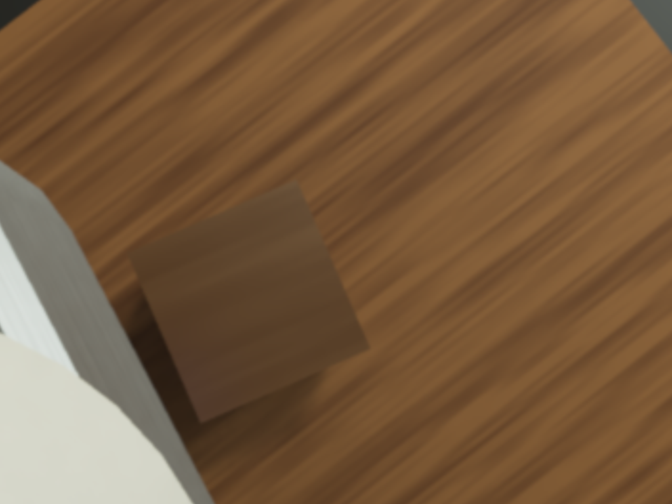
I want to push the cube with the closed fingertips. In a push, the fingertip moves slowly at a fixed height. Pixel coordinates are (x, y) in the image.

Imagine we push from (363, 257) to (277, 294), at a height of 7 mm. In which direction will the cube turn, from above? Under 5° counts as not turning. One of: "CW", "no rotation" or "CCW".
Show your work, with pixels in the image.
In the image, it goes mostly left.
The center of mass is at (248, 303).
The push's line passes through the center of mass.
Pushing left, through the center of mass, slides it with almost no turn.
Answer: no rotation
